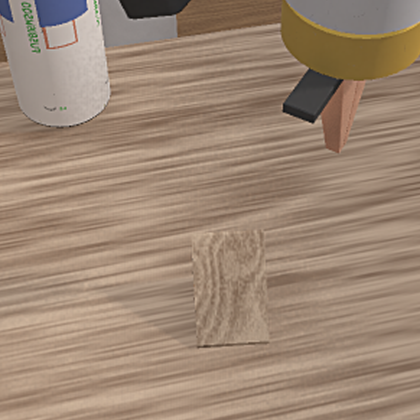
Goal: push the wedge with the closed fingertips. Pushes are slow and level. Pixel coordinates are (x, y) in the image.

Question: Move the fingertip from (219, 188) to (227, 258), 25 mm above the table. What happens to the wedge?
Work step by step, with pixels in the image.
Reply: In the image, it goes mostly down.
The center of mass is at (229, 285). Projected to the push's height, it's at (229, 275).
The push's line passes through the center of mass.
Pushing down, through the center of mass, slides it with almost no turn.
Answer: It slides along with almost no turn.
